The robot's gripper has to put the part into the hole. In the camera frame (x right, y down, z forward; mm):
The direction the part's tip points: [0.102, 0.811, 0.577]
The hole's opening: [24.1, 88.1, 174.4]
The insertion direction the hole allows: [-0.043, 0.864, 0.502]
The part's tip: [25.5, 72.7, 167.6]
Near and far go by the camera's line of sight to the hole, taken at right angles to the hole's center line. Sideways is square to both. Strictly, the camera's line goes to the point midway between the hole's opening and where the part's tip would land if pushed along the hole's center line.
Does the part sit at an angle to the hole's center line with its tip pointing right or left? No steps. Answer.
right
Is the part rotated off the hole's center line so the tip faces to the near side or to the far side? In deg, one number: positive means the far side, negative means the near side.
7.4
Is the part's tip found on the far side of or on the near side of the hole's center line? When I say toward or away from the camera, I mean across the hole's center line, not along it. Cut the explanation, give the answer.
far side
